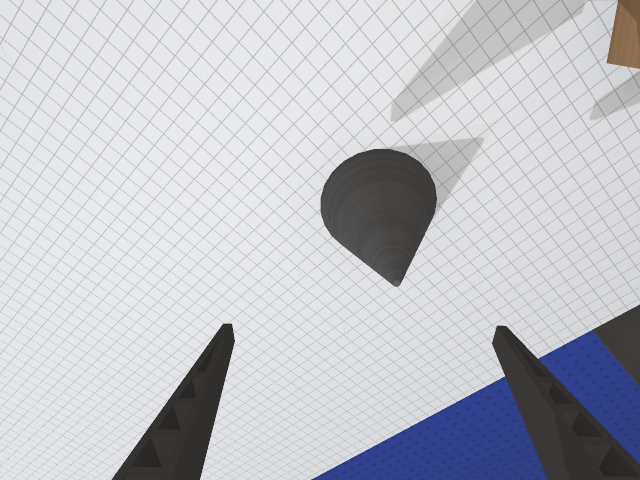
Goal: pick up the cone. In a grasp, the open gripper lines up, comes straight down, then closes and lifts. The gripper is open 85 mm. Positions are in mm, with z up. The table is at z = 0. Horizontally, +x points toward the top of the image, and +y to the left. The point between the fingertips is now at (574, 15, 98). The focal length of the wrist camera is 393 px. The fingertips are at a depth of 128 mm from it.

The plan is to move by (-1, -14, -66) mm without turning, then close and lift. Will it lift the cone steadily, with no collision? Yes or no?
Yes

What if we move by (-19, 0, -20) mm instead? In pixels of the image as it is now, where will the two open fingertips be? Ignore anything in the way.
(249, 333) and (465, 335)

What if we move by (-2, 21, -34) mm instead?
(202, 277) and (410, 278)

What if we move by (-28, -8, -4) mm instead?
(264, 381) and (495, 384)
